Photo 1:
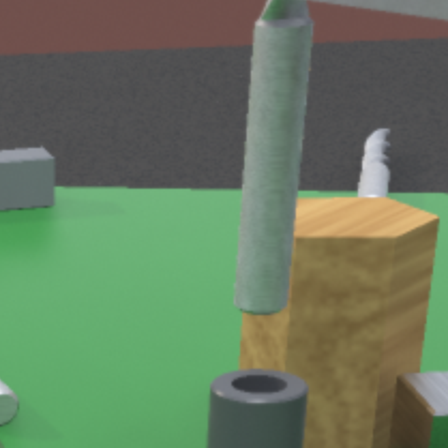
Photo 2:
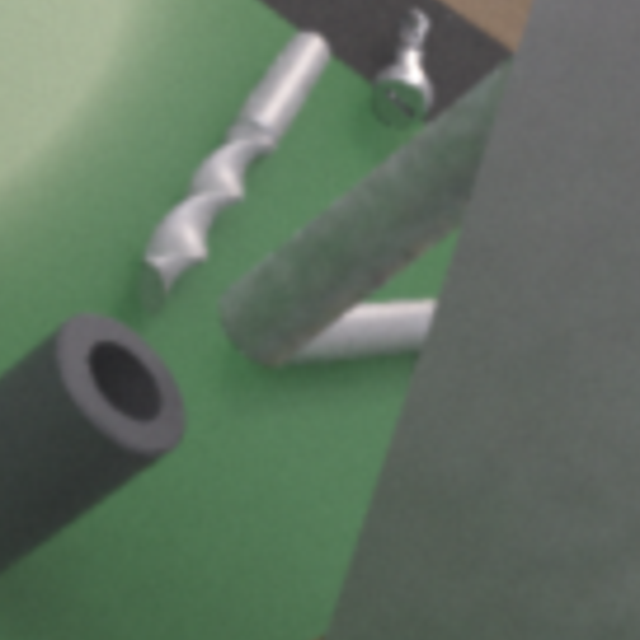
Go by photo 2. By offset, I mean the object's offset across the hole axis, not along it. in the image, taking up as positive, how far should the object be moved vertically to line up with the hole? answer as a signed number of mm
+3.2 mm

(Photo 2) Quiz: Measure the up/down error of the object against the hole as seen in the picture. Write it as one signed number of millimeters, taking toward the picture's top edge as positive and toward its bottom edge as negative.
-3.2 mm

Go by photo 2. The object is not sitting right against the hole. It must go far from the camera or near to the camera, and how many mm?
Near to the camera, by 3.8 mm.
